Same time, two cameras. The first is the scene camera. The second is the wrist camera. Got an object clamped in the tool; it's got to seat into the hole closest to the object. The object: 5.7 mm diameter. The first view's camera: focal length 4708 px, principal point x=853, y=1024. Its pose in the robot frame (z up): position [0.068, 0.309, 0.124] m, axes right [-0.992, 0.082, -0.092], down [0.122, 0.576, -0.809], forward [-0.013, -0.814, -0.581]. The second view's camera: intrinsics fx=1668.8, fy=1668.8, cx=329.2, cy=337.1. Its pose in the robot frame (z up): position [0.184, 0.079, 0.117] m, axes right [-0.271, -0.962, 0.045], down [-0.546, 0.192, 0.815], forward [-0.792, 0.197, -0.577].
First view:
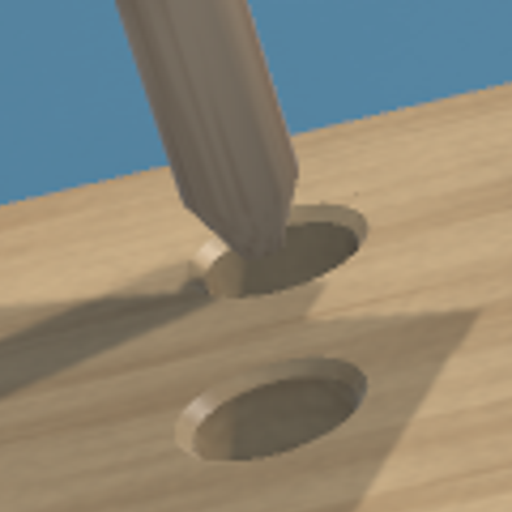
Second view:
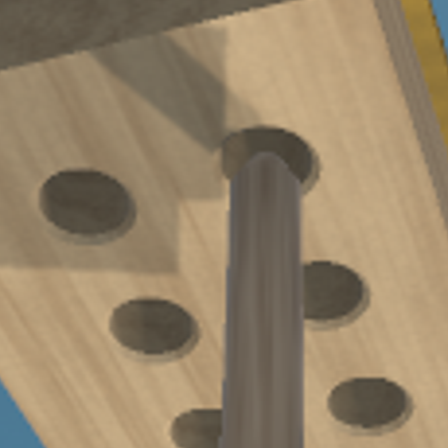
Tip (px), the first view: x=261, y=248
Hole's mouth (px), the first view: x=277, y=250
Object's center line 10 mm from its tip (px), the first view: x=198, y=53
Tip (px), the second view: x=266, y=161
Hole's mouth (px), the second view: x=266, y=167
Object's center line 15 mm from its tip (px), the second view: x=264, y=297
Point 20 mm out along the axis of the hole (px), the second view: x=261, y=353
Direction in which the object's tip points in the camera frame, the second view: [-0.02, -0.74, 0.67]
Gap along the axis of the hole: 0.2 mm
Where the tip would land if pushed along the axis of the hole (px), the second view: x=266, y=160
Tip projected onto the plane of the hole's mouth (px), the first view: x=262, y=251
